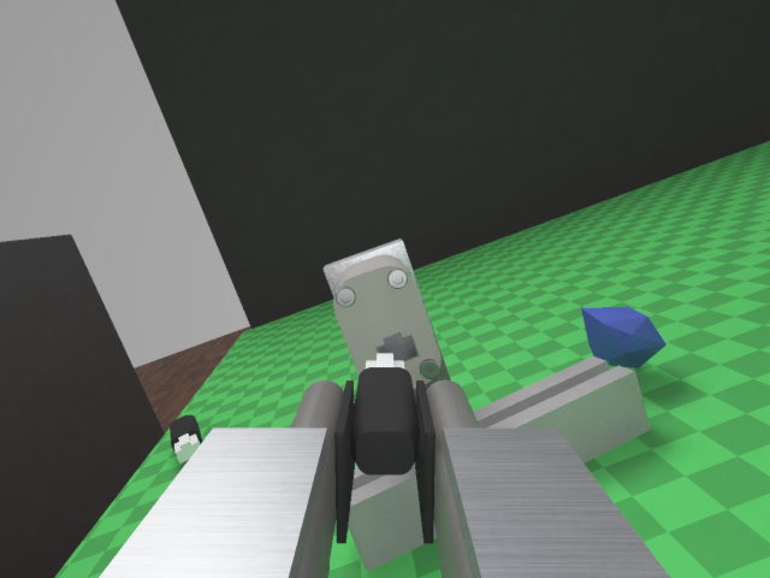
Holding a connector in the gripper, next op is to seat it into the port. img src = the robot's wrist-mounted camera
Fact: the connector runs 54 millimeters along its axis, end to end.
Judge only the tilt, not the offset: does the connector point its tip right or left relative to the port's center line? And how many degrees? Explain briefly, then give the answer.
Tip at [384, 370]
50 mm back along its center line: [384, 444]
If it were straight, that would be at [396, 446]
The difference has a component of 11.1 px left
At about 4.63 px/mm, that's 11.1 / 4.63 = 2.4 mm
Its rear end leans asin(2.4 / 50) = 3° that way, so its tip points right
Answer: 3 deg right

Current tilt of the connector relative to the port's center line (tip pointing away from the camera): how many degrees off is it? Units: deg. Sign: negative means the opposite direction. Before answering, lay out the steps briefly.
Tip at [384, 370]
50 mm back along its center line: [384, 444]
If it were straight, that would be at [396, 446]
The difference has a component of 4.0 px towards the camera
At about 4.3 px/mm, that's 4.0 / 4.3 = 0.9 mm
Its rear end leans asin(0.9 / 50) = 1° that way, so its tip points away from the camera
Answer: 1

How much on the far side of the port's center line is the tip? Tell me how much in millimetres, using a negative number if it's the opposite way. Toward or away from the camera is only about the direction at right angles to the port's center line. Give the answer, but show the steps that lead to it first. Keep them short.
Tip at [384, 370], port at [397, 351]
Gap along the axis ≈ 15.9 mm
Pushed straight in, it lands at [382, 355]
Its miss has a component of 0.2 px away from the camera
Scale that way ≈ 2.81 px/mm
Offset = 0.2 / 2.81 = 0.1 mm
Answer: 0.1

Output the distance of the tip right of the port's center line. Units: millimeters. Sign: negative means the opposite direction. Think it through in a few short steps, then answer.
Tip at [384, 370], port at [397, 351]
Gap along the axis ≈ 15.9 mm
Pushed straight in, it lands at [382, 355]
Its miss has a component of 15.3 px left
Scale that way ≈ 2.92 px/mm
Offset = 15.3 / 2.92 = 5.2 mm
Answer: -5.2

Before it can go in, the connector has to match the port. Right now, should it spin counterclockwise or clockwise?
counterclockwise

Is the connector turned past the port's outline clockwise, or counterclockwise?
clockwise
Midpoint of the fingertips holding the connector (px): [384, 424]
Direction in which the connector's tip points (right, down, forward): [0.00, -0.16, 0.99]
